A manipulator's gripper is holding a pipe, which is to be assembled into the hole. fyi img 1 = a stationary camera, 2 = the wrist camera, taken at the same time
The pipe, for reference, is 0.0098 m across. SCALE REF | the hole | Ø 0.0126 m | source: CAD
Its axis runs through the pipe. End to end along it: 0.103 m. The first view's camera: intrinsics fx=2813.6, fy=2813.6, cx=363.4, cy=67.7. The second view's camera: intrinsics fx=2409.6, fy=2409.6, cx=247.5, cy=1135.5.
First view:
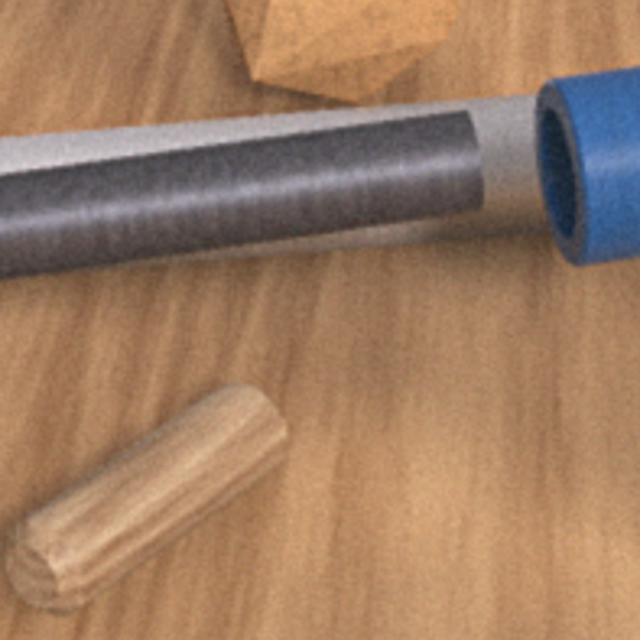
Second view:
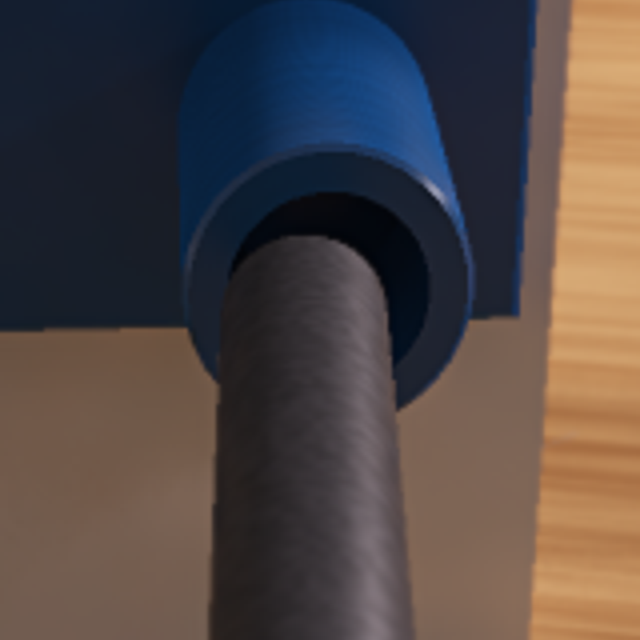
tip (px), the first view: [472, 160]
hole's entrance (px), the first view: [558, 173]
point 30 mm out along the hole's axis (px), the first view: [245, 218]
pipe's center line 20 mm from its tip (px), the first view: [263, 190]
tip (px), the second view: [303, 318]
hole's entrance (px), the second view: [328, 295]
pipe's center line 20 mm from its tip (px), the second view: [307, 472]
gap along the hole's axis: 7.8 mm
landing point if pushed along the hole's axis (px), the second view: [297, 268]
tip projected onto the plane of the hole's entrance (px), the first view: [552, 149]

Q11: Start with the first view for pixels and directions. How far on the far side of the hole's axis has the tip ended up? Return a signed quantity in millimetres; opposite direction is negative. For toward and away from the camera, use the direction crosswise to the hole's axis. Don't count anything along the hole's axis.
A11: 1.0

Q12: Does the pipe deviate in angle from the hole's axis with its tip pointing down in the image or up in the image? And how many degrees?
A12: 0°

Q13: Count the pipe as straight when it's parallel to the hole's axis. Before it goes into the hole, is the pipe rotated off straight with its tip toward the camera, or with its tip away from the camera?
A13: It's rotated with its tip toward the camera.

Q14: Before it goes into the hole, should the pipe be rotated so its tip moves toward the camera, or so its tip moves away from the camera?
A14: It should be rotated so its tip moves away from the camera.

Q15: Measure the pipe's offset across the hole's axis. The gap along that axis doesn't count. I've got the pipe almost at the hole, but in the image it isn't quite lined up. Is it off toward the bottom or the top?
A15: top

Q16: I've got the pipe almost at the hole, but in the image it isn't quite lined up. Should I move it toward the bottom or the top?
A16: bottom

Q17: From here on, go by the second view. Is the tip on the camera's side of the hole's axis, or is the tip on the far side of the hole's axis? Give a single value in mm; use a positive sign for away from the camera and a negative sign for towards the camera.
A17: -1.9

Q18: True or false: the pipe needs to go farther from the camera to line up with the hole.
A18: True
